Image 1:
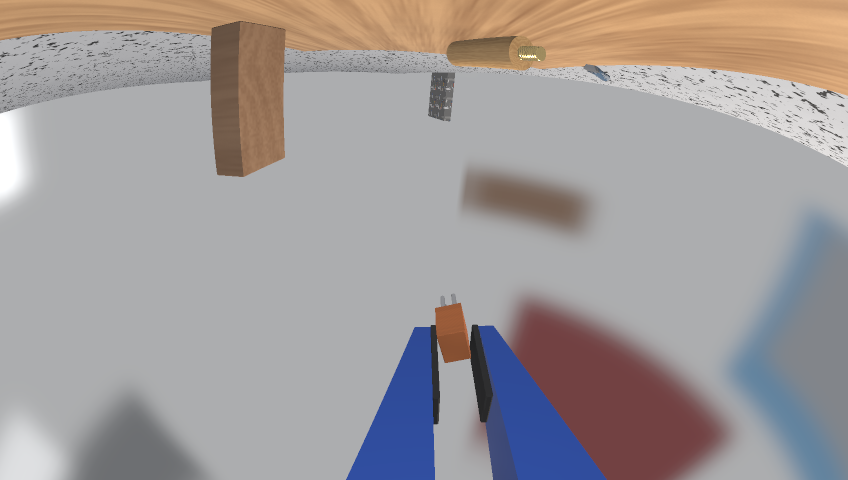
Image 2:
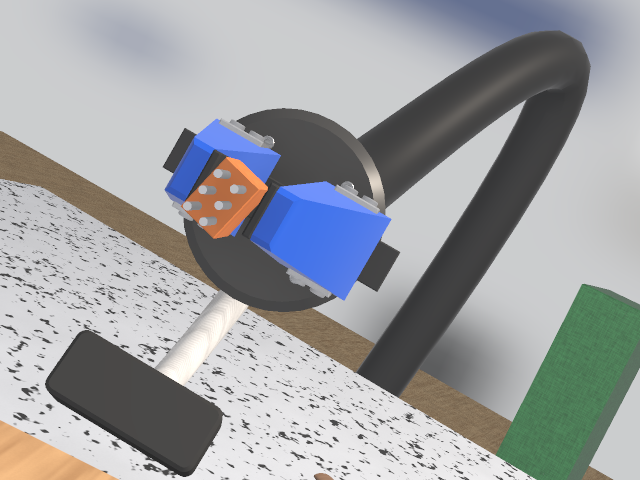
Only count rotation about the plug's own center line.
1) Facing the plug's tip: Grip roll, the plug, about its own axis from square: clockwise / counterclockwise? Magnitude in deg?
clockwise, 14 degrees
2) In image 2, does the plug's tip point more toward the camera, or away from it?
toward
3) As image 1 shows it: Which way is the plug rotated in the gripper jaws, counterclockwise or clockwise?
counterclockwise
